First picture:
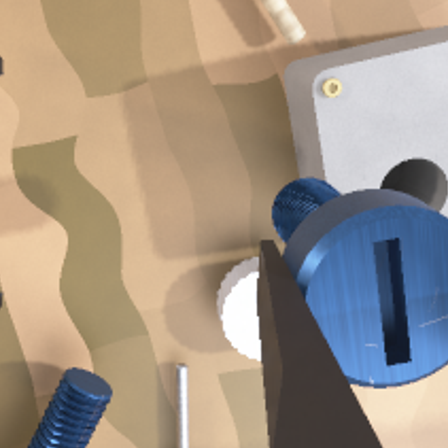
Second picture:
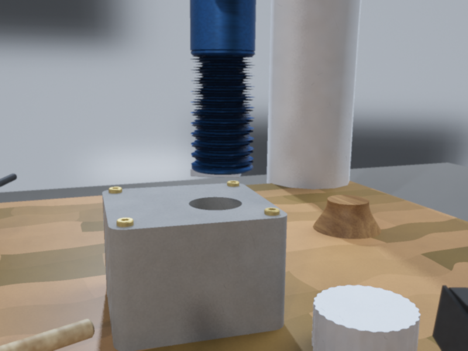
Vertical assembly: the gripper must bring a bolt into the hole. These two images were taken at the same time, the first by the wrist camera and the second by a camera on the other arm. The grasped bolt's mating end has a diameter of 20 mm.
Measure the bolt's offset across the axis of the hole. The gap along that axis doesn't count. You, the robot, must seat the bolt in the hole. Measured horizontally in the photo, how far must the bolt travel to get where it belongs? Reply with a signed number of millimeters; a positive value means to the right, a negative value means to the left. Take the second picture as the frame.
-2.3 mm

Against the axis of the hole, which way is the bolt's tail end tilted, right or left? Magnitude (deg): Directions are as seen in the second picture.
0°

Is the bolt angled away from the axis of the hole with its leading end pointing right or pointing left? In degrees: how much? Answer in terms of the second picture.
0°

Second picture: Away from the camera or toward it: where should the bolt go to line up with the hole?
Away from it

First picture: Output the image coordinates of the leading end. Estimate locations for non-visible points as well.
(305, 210)

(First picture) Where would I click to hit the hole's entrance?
(413, 192)

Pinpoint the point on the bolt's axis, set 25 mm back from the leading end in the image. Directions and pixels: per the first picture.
(326, 233)

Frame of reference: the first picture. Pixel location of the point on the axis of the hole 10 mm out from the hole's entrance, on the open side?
(425, 199)

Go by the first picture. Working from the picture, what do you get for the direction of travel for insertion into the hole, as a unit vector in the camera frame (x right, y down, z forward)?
[0.00, -0.31, 0.95]

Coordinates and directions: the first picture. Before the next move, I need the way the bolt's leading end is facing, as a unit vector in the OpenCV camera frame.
[0.00, -0.31, 0.95]

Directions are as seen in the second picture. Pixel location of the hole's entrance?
(215, 203)

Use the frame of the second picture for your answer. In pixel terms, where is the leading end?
(222, 169)

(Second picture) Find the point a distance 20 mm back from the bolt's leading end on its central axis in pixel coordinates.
(222, 104)

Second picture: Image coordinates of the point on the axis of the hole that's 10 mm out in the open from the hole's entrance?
(215, 178)

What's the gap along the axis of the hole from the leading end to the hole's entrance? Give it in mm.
20.6 mm

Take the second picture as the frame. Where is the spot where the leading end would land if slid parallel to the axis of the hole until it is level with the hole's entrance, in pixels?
(221, 232)

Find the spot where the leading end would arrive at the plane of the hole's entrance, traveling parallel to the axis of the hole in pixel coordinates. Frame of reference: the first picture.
(290, 195)

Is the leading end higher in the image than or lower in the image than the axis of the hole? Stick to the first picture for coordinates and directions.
Lower

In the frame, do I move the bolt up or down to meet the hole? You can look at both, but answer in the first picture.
up
